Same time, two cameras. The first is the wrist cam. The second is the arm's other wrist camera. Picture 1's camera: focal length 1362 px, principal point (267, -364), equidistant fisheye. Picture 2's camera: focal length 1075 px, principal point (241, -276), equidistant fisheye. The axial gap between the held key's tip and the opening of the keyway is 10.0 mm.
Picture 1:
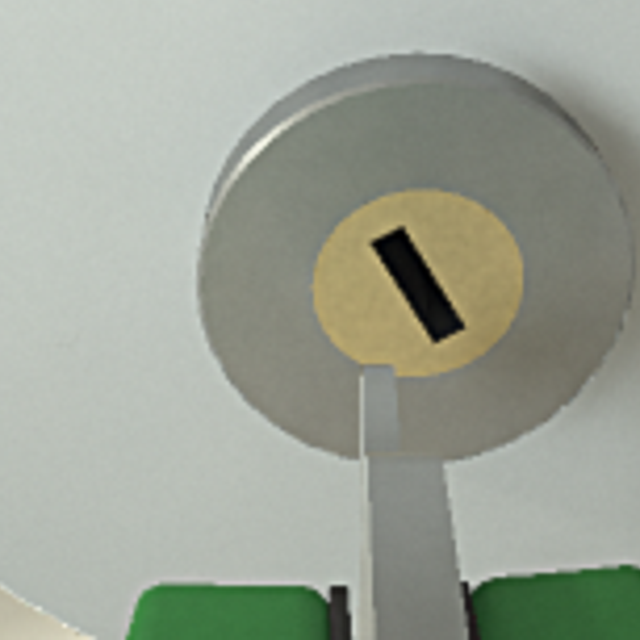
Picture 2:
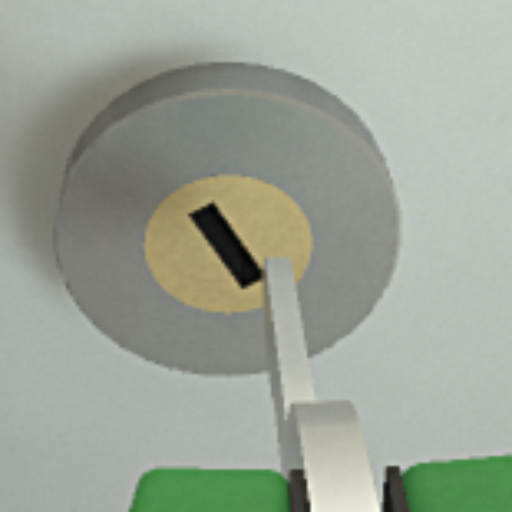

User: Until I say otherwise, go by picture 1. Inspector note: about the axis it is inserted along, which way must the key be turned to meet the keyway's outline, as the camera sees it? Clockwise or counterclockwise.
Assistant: counterclockwise

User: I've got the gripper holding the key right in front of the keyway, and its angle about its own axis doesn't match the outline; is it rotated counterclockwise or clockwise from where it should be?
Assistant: It's rotated 30° clockwise from where it should be.

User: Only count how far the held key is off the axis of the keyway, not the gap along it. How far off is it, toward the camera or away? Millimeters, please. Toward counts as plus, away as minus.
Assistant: -2 mm

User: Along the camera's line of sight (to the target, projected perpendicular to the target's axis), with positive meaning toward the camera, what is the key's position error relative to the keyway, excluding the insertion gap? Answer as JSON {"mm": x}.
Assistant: {"mm": -2}

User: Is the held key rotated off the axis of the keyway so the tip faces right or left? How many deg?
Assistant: Right, 1 degree
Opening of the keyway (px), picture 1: (418, 285)
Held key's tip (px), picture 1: (374, 381)
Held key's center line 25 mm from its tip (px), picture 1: (388, 610)
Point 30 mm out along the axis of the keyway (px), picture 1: (461, 518)
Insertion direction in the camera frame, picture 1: [0.03, 0.06, 1.00]
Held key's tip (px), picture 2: (274, 282)
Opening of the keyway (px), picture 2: (228, 246)
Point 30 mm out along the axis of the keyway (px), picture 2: (238, 471)
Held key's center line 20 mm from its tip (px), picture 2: (297, 445)
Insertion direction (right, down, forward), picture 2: [-0.03, -0.06, 1.00]
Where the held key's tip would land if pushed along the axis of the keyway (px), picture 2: (267, 222)
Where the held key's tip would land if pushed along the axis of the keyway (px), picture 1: (369, 317)

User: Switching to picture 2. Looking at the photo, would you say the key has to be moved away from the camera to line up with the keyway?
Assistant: Yes
